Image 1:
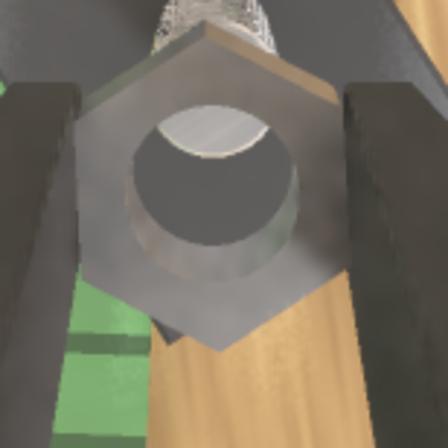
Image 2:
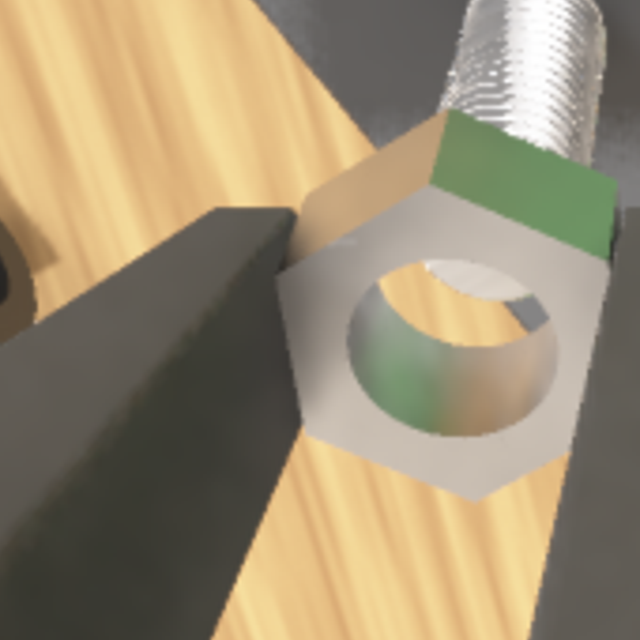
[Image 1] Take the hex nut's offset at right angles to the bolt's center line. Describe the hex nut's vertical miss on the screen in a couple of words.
Too far down
